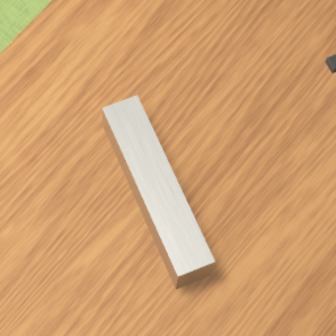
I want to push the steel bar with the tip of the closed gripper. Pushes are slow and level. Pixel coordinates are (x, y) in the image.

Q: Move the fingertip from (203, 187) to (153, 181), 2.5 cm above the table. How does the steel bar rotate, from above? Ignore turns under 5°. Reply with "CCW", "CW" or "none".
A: none
